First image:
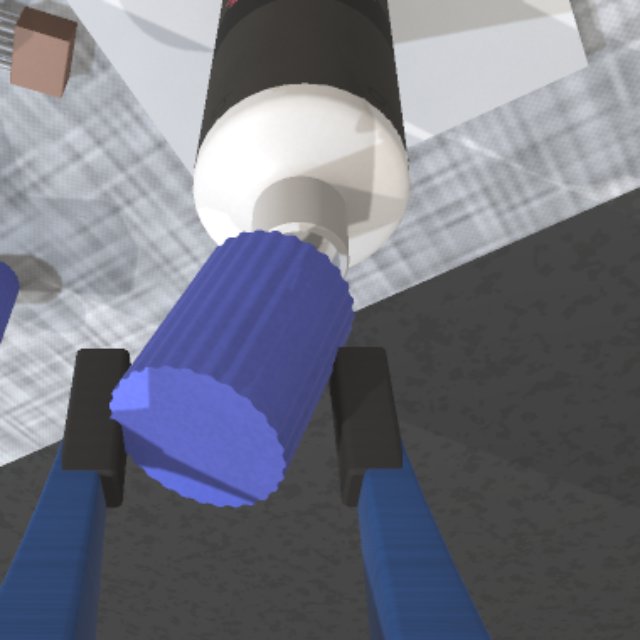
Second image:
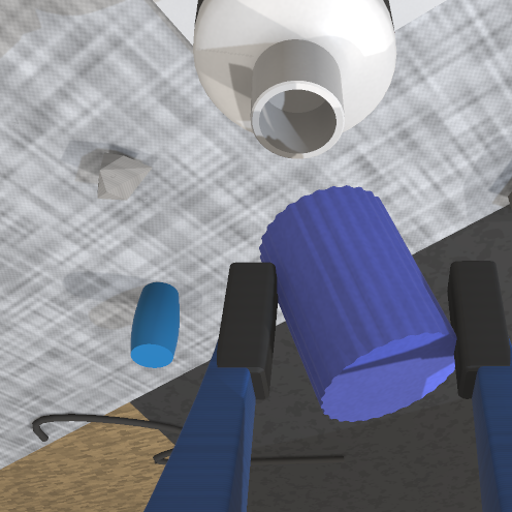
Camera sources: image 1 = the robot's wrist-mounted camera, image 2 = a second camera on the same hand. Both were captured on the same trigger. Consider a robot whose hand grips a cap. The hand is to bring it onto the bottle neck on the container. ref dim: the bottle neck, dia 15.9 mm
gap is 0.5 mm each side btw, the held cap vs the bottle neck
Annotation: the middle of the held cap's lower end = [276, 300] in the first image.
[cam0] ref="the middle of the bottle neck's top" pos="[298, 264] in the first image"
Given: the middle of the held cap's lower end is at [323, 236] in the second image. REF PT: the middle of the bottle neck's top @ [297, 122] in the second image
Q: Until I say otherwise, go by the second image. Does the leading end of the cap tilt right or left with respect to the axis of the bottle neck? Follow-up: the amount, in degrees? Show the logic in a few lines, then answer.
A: Leading end at [323, 236]
20 mm back along its center line: [370, 333]
If it were straight, that would be at [329, 334]
The difference has a component of 41.7 px right
At about 6.82 px/mm, that's 41.7 / 6.82 = 6.1 mm
Its back end leans asin(6.1 / 20) = 18° that way, so its leading end points left
Answer: 18° left
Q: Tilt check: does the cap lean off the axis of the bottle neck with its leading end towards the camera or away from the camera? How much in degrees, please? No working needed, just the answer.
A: 4° towards
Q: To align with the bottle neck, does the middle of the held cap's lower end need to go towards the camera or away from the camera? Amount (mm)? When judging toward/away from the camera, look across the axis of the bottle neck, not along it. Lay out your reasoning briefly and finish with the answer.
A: The second image: leading end at [323, 236], bottle neck at [297, 122]
The first image: leading end at [276, 300], bottle neck at [298, 264]
Let g be the gap along the axis, d the offset away from the second image's camera, and s the offset to the right in the second image
s ≈ 3.5 mm
In the second image it looks 17.8 mm out along the axis: 0.59 g + 0.8 d - 0.02 s = 17.8
In the first image it looks 4.8 mm out along the axis: 0.64 g - 0.77 d - 0.05 s = 4.8
Solving: g = 18.4 mm, d = 8.8 mm
Answer: 8.8 mm towards
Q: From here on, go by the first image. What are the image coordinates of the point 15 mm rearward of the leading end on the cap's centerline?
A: [237, 368]
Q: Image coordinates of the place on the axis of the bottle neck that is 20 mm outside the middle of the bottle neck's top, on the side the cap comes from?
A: [296, 354]
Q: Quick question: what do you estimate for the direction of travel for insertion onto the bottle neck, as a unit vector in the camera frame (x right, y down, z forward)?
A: [0.07, -0.75, 0.65]
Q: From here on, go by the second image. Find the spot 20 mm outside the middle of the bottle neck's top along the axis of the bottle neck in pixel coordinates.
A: [300, 204]
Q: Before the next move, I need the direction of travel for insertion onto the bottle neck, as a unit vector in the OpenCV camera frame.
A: [-0.07, -0.78, 0.63]
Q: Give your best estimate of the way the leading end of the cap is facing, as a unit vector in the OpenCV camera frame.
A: [-0.37, -0.77, 0.52]
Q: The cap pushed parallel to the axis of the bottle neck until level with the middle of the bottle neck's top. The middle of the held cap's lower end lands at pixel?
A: [319, 162]
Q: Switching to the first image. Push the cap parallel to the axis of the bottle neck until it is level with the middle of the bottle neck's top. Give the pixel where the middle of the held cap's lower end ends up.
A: [280, 218]
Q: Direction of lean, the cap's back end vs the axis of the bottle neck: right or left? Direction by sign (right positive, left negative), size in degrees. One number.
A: -18
